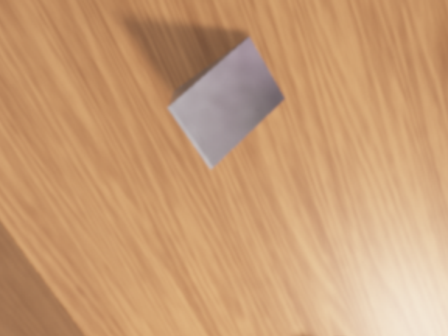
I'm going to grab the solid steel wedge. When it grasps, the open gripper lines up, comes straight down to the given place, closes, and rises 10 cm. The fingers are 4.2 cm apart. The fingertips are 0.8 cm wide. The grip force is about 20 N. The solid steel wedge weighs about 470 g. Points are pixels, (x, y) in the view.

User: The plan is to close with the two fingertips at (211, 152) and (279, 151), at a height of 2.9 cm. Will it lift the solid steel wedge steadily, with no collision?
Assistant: No.
